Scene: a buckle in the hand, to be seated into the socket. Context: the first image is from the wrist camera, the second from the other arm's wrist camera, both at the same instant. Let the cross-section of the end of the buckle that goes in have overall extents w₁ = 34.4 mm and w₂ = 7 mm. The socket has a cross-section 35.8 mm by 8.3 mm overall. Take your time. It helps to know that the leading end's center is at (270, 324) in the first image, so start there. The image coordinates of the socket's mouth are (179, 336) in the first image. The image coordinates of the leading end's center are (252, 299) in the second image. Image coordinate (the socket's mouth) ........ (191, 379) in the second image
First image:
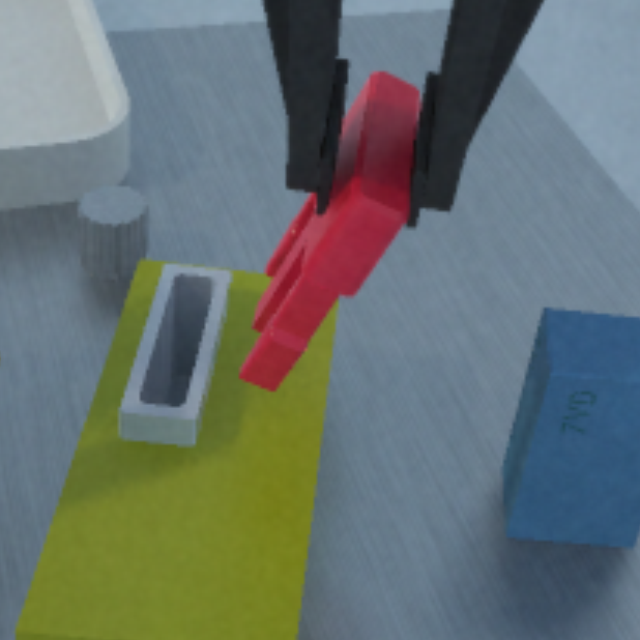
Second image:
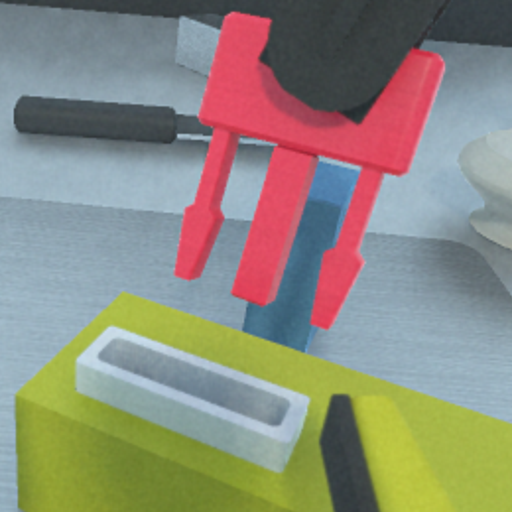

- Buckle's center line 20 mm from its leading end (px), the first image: (317, 252)
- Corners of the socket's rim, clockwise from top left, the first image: (175, 273), (217, 277), (184, 407), (137, 402)
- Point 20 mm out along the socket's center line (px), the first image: (182, 255)
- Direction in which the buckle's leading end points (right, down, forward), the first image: [-0.49, 0.70, 0.52]
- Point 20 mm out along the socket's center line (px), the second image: (205, 285)
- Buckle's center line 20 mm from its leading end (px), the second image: (283, 196)
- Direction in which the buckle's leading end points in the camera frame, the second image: [-0.25, 0.93, 0.25]
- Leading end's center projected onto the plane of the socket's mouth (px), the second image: (244, 338)
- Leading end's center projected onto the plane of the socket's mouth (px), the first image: (267, 361)
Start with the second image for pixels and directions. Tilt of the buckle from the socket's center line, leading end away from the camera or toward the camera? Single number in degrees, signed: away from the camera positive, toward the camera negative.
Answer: -19
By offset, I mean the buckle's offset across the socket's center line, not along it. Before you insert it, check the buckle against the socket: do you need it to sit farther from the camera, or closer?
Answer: Closer
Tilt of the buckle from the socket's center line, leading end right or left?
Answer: Left
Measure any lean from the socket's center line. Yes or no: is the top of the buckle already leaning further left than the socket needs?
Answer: no
